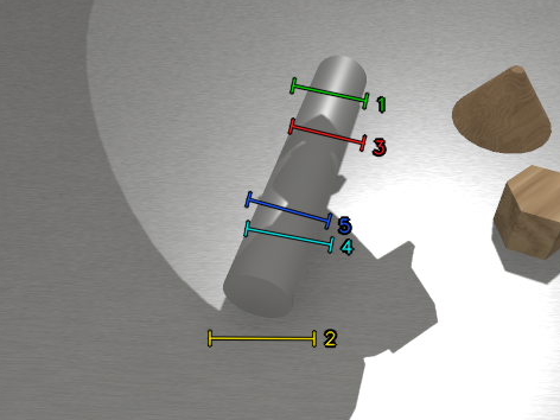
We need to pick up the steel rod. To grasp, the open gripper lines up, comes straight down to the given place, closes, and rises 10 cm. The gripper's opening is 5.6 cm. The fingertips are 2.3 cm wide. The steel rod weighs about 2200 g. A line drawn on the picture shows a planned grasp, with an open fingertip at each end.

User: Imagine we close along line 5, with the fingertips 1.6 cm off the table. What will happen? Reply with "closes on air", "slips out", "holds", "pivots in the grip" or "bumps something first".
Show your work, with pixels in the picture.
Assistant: Open fingertips: (248, 199) and (328, 221)
Way in: clear.
The fingers overlap it by 2.6 cm from their tips.
Width at the pads: 4.2 cm
Once gripped, the pads press on it head-on.
Weight: about 2200 g
Center of mass: (306, 168), 3.6 cm horizontally from the middle of where it's gripped
That's more twist than the pads can resist.
Answer: pivots in the grip
